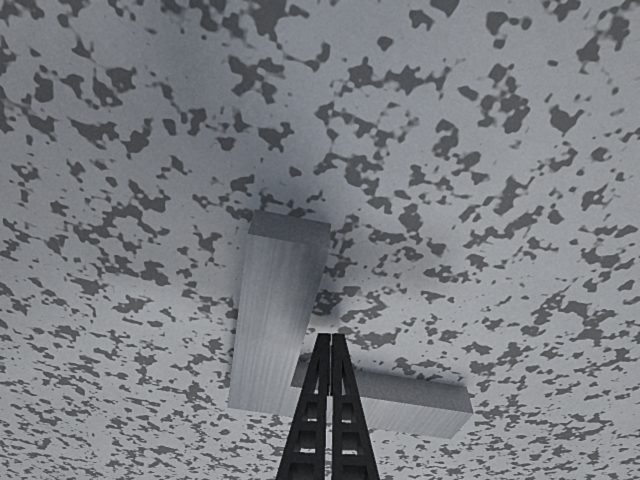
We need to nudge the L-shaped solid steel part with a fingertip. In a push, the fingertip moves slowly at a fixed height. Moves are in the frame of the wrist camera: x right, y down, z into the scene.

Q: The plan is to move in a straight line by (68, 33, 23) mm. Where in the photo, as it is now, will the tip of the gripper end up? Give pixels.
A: (500, 408)

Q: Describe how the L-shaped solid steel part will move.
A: It slides along with almost no turn.

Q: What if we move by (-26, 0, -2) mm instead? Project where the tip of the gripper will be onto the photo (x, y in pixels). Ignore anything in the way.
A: (255, 341)

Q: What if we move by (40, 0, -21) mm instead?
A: (469, 357)

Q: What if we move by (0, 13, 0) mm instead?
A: (331, 376)

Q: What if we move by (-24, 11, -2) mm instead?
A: (259, 374)
